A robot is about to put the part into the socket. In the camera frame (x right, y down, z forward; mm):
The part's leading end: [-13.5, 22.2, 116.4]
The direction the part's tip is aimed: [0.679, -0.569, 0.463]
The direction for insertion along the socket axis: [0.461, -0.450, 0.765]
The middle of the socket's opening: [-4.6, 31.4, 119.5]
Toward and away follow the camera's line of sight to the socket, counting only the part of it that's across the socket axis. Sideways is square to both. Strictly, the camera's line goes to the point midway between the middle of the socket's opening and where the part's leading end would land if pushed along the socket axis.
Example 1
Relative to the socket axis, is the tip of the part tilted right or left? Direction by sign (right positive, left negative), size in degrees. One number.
7
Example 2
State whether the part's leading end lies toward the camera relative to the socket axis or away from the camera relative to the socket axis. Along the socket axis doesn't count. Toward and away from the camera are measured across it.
toward
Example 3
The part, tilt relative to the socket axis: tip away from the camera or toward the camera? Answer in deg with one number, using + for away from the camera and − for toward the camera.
-22
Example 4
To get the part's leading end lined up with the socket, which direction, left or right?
right
